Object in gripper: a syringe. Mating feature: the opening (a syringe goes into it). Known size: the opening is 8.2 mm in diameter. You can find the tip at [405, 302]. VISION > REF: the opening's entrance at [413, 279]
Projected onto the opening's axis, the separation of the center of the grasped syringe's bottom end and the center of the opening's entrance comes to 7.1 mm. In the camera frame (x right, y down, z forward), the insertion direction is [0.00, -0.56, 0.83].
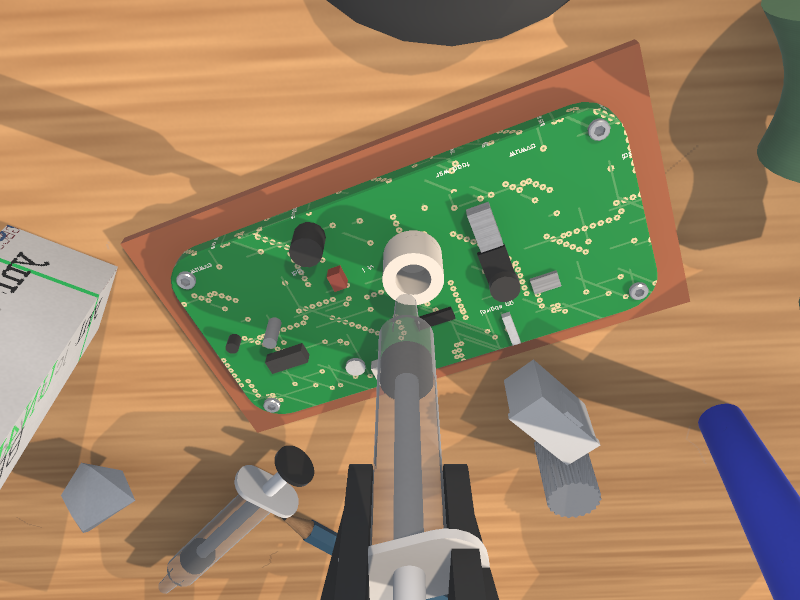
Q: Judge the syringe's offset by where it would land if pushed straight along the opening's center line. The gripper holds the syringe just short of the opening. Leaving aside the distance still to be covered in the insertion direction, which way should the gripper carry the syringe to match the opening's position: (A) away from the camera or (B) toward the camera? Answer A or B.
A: B
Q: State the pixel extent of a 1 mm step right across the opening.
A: 4.4
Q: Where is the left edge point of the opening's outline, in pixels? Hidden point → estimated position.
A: [395, 280]
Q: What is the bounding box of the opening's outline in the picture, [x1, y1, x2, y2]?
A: [395, 264, 431, 294]
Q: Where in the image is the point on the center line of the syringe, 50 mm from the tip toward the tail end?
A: [407, 481]
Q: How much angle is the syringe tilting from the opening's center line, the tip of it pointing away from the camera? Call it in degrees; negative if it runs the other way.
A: 0
